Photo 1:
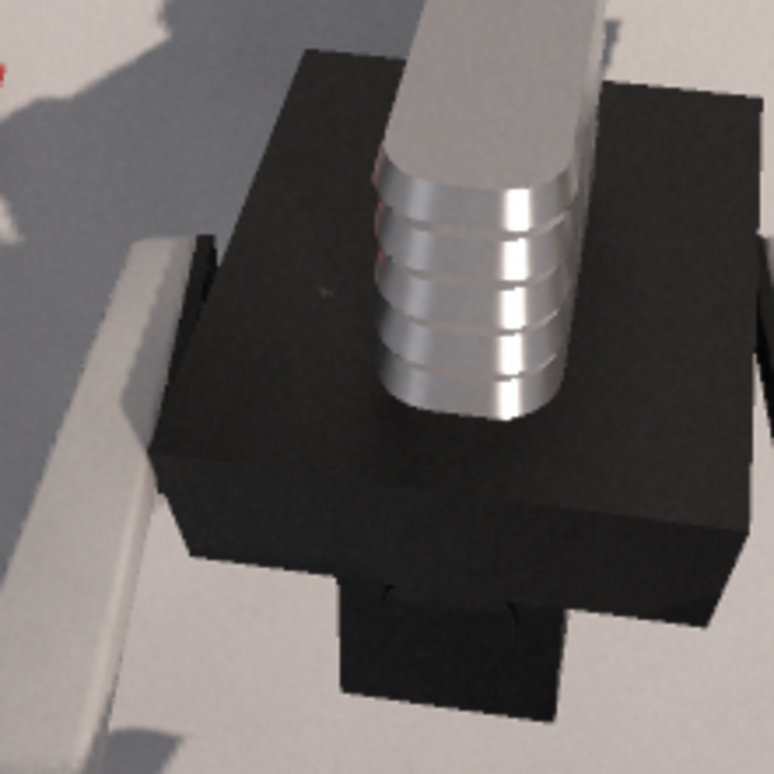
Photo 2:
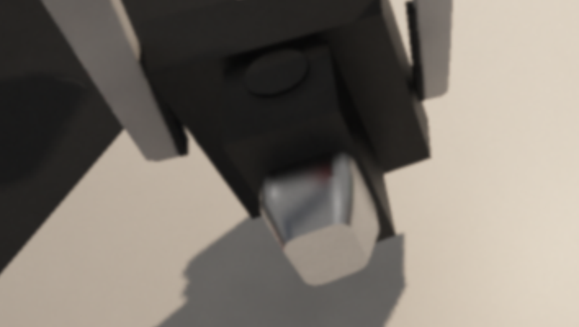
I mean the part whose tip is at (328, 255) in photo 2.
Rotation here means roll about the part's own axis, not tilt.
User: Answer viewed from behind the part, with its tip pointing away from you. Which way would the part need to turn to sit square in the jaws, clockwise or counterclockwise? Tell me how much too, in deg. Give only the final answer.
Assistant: counterclockwise, 8°
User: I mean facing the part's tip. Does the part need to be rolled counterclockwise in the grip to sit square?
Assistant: no
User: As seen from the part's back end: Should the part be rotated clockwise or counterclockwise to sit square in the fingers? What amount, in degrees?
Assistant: counterclockwise, 8°
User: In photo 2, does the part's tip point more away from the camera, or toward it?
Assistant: toward
